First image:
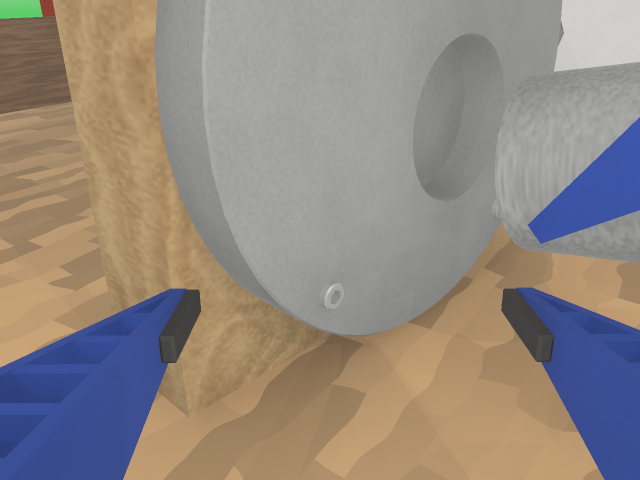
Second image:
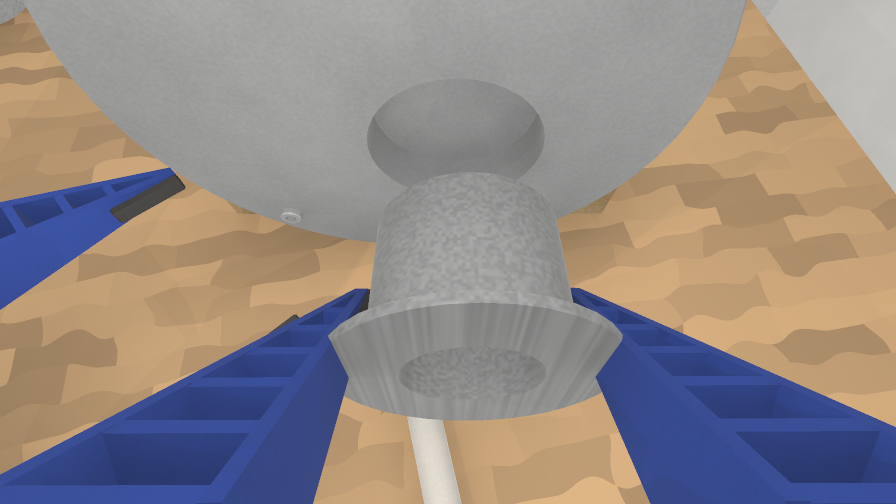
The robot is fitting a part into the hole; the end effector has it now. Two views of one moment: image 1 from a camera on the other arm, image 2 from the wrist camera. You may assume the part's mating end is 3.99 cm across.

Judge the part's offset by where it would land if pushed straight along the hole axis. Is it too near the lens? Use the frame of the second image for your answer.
No

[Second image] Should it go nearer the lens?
Yes

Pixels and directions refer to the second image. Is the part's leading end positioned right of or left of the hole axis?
right

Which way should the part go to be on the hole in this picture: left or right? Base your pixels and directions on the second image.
left

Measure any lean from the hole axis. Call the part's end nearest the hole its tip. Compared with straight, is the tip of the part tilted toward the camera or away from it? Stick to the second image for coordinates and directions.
The tip is tilted 11° away from the camera.

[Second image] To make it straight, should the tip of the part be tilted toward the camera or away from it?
The tip should be tilted 11° toward the camera.
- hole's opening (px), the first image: (462, 120)
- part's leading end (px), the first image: (538, 163)
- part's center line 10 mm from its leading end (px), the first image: (583, 163)
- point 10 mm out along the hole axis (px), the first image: (499, 127)
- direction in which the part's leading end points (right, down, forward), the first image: [-0.70, -0.10, 0.70]
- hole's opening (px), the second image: (455, 148)
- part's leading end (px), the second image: (466, 237)
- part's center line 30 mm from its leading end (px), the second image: (471, 365)
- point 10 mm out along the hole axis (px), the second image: (456, 184)
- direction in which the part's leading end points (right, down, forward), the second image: [0.00, -0.80, 0.60]
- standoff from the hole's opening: 19 mm
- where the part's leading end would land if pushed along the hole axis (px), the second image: (465, 167)
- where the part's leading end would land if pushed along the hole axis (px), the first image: (464, 149)
